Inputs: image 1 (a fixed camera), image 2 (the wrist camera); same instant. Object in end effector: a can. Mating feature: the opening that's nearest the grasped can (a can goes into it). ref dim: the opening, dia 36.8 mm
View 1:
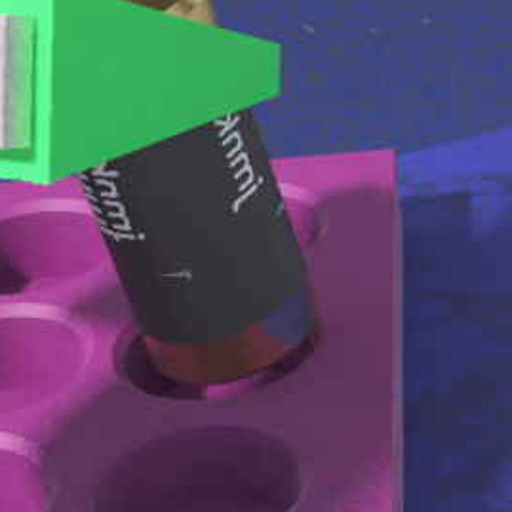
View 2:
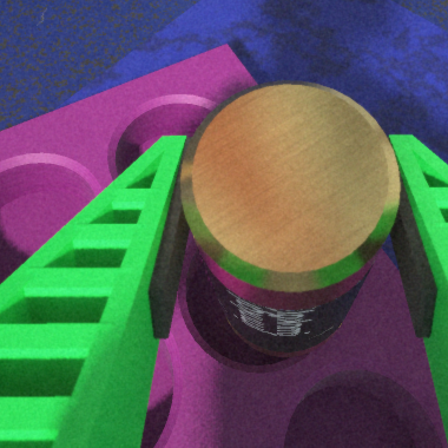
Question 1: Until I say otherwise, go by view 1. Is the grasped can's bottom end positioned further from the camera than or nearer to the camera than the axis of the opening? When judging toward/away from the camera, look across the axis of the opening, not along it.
nearer
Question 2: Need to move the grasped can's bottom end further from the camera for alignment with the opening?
yes
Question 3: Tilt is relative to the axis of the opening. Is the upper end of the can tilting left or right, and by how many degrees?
Left, 11 degrees
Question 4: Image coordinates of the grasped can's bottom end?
(239, 336)
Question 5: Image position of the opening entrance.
(217, 339)
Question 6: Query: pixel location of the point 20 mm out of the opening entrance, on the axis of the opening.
(203, 248)
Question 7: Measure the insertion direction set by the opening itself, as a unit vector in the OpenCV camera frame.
[0.08, 0.92, 0.39]
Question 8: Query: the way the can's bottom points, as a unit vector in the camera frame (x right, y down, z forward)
[0.25, 0.87, 0.42]
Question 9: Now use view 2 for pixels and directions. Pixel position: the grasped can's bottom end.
(285, 282)
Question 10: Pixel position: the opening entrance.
(258, 281)
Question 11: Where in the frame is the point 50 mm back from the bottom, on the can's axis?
(288, 218)
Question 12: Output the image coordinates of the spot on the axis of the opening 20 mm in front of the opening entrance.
(268, 249)
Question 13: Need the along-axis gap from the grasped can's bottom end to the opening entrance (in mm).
3 mm
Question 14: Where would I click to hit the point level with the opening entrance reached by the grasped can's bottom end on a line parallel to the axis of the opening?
(283, 287)
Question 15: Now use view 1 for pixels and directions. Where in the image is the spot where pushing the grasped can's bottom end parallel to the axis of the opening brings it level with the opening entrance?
(240, 349)
